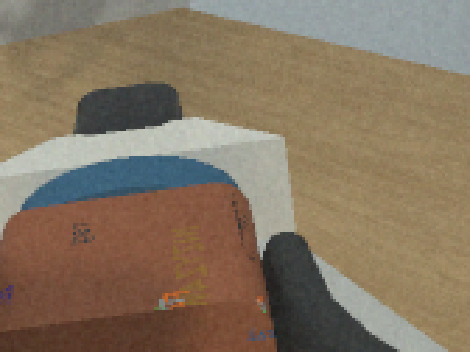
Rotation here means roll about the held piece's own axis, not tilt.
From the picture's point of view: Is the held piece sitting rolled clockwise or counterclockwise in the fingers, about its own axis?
Counterclockwise

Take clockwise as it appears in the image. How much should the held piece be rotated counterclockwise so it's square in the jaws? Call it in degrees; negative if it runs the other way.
-9

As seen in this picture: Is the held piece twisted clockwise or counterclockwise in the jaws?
Counterclockwise
